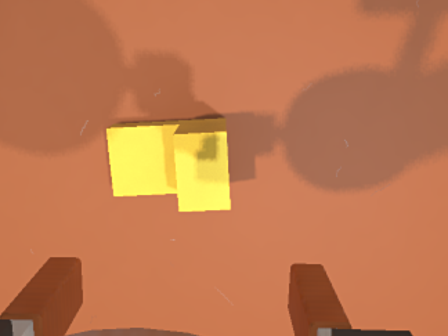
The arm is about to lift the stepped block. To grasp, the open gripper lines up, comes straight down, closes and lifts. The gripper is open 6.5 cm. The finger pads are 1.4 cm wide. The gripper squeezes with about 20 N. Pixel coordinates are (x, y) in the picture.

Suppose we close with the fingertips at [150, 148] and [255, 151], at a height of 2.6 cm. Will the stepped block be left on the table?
No.
